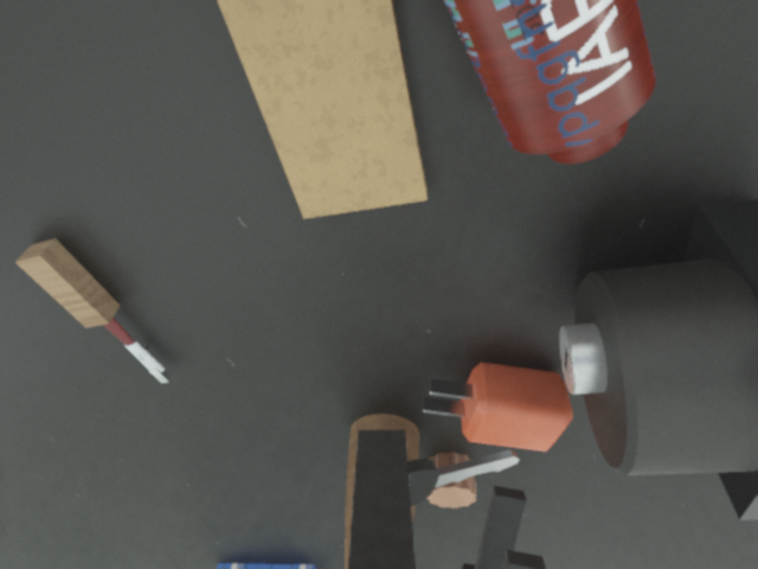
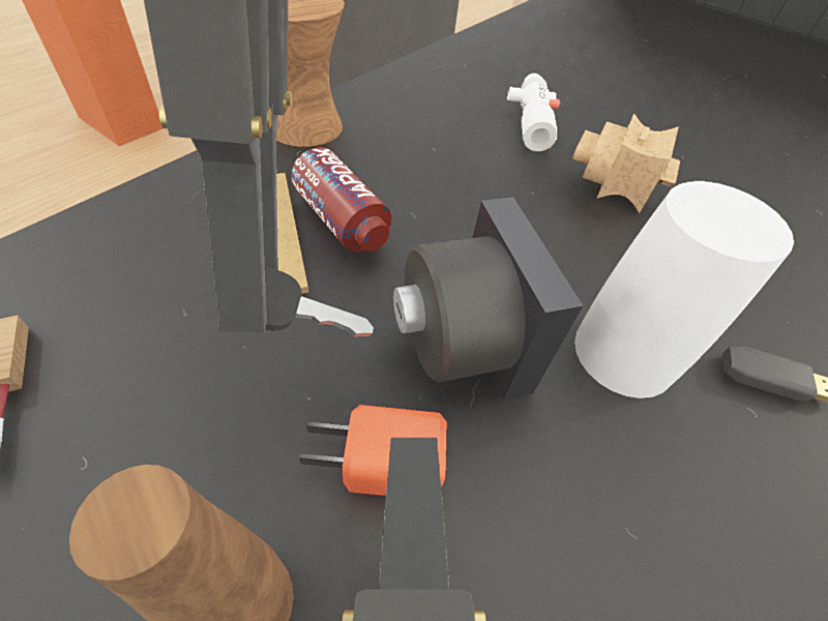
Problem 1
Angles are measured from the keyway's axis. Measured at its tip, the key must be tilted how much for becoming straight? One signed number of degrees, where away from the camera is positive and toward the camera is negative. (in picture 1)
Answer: -27°
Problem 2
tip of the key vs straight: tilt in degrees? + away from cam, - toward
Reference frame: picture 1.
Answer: +27°
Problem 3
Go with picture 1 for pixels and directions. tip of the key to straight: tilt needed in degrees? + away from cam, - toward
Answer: -27°
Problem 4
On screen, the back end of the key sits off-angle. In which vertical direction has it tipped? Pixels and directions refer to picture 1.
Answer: Down
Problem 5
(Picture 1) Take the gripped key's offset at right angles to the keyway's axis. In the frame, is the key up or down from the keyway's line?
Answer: It's down from the line in the frame.
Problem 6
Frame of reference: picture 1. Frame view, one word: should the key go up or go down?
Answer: up
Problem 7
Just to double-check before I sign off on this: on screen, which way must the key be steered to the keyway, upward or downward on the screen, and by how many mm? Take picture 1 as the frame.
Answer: Upward, 27.3 mm
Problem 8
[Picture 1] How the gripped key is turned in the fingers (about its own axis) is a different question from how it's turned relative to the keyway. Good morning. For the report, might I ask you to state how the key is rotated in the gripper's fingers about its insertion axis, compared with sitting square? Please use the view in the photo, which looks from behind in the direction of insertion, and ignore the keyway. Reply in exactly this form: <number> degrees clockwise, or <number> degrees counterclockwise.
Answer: 22 degrees clockwise
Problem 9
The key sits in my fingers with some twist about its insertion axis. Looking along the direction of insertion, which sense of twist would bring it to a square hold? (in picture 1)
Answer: Counterclockwise
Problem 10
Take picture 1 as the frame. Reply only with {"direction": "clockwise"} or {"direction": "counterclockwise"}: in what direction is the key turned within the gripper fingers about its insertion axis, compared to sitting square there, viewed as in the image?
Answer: {"direction": "clockwise"}
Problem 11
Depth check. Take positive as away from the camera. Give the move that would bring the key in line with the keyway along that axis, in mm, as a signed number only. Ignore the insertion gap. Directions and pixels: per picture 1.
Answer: -8.6
